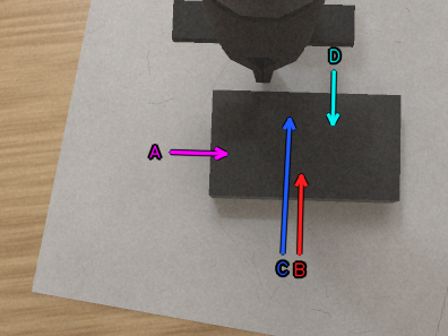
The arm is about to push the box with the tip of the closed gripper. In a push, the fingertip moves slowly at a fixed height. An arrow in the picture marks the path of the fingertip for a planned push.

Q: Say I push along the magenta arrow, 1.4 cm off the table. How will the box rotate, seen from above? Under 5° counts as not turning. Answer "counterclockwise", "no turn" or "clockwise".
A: no turn
